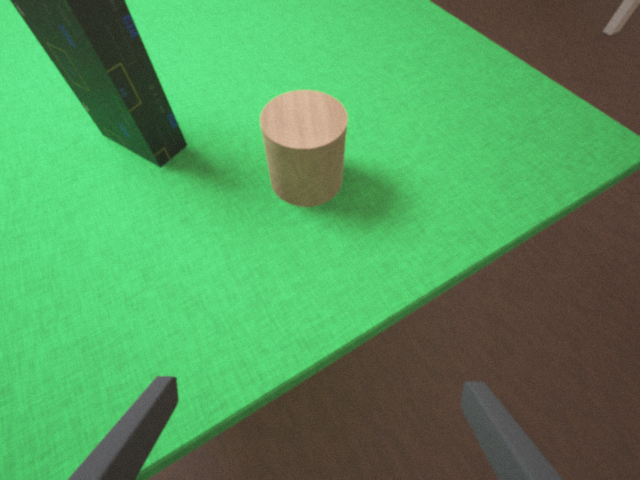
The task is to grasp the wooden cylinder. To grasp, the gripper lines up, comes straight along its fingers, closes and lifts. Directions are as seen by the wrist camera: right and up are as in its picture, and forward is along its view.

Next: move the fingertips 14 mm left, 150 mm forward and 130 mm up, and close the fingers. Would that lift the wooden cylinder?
Yes
